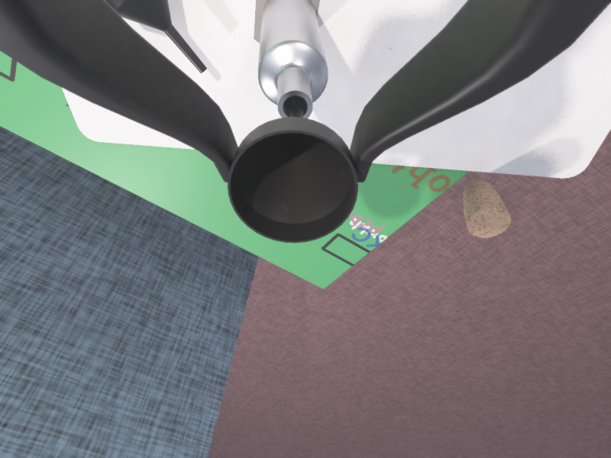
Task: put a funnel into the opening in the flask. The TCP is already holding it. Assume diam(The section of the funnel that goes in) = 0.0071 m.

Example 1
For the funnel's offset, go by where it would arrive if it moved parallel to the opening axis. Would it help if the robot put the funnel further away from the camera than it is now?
No
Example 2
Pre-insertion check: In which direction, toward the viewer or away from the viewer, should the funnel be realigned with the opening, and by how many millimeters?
Toward the viewer, 2.1 mm
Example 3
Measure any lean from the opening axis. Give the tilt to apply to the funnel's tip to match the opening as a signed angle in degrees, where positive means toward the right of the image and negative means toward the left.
-3°
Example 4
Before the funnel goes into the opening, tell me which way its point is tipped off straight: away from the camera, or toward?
Away
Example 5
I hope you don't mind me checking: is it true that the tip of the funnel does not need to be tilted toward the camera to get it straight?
No
